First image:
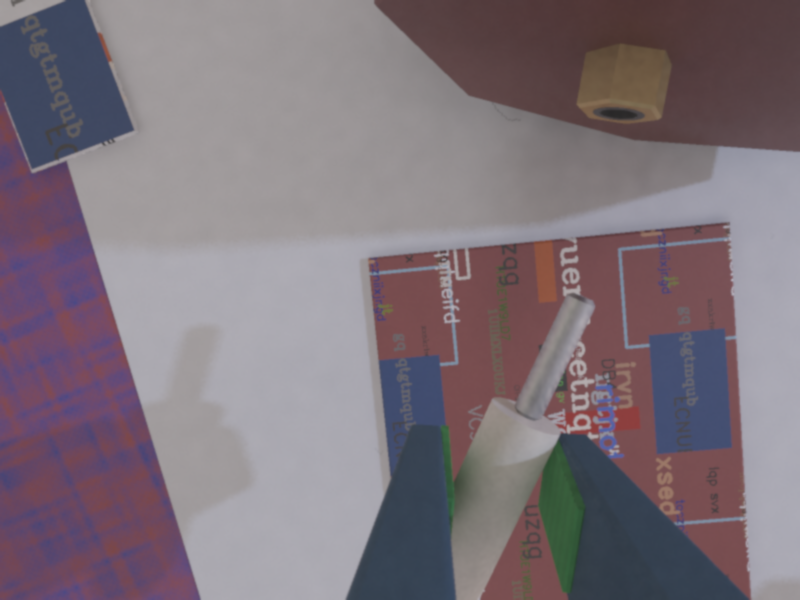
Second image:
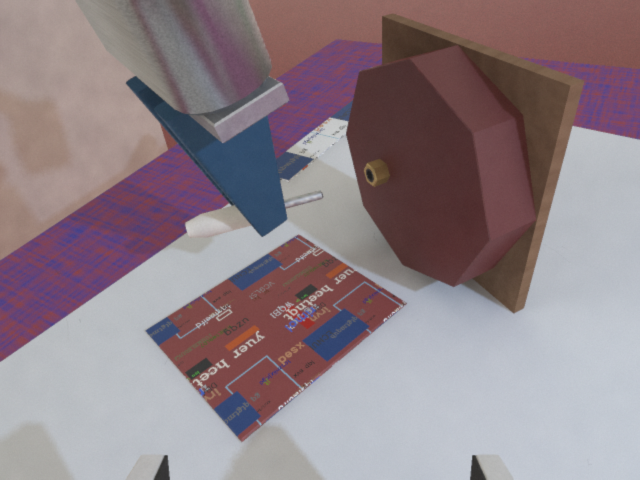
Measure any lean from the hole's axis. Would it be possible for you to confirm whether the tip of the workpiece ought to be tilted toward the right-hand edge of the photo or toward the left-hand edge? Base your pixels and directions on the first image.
It ought to be tilted toward the left-hand edge.
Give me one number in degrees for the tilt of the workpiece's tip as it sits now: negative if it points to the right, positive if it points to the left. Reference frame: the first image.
-14°
